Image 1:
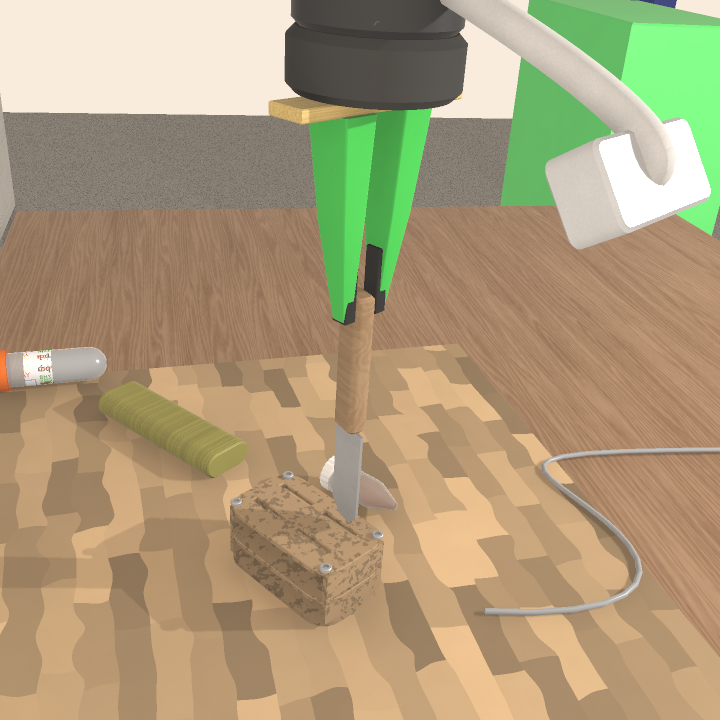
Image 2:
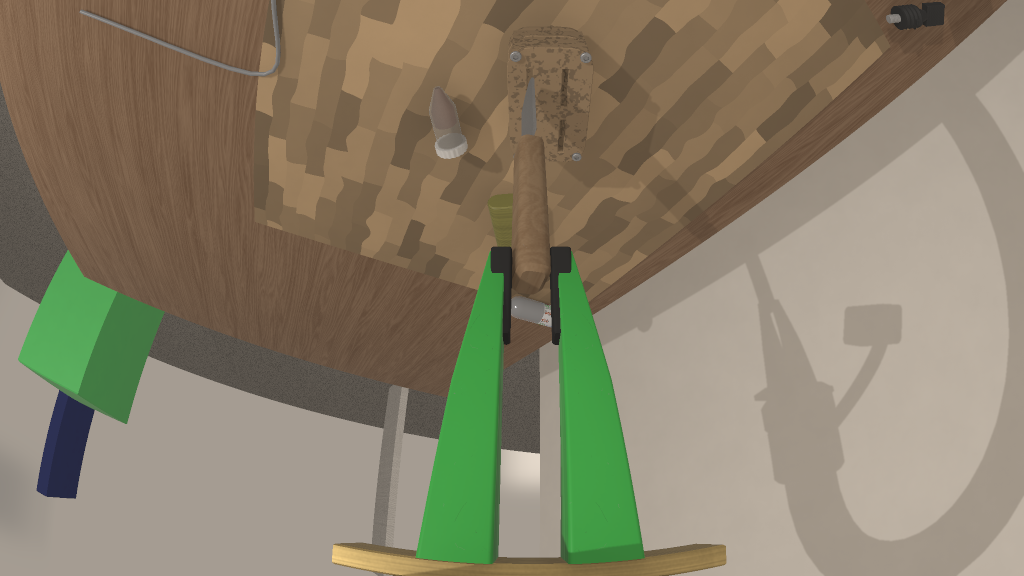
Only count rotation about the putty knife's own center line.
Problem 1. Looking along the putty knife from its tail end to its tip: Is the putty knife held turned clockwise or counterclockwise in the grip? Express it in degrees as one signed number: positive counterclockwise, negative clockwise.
-13.8
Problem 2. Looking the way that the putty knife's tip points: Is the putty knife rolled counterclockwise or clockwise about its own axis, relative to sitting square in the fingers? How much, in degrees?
clockwise, 13.8 degrees
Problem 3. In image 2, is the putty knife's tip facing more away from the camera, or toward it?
away
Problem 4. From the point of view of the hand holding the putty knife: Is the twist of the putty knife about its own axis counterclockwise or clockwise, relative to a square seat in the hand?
clockwise
